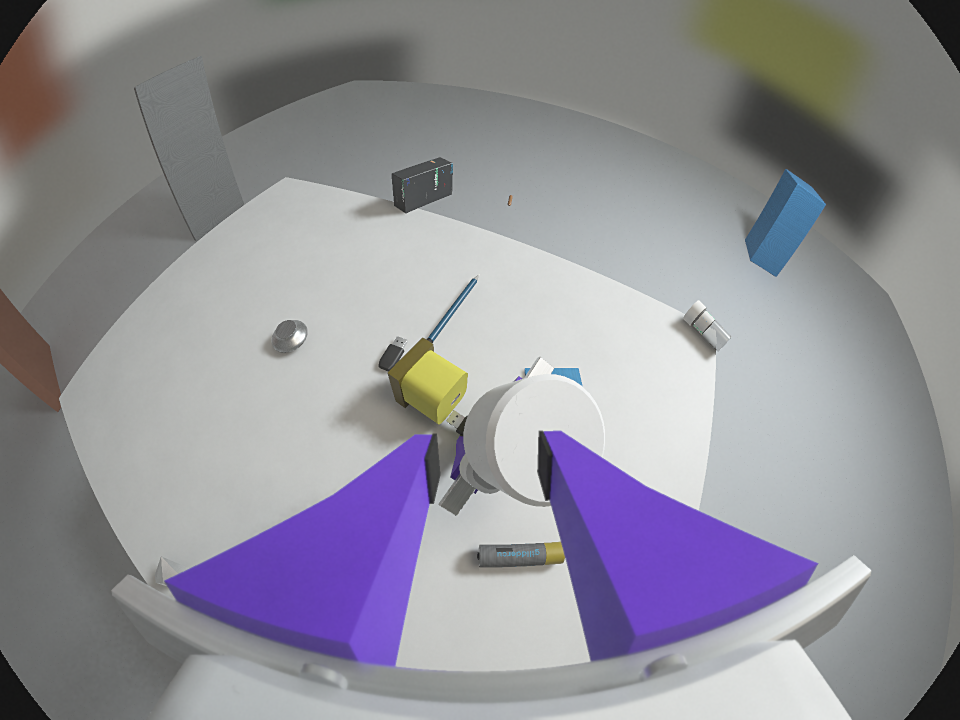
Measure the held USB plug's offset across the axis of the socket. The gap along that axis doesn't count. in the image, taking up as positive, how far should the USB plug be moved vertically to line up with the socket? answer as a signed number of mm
+15 mm

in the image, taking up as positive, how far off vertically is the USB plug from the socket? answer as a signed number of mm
-15 mm

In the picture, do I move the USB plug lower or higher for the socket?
Move it higher in the picture.
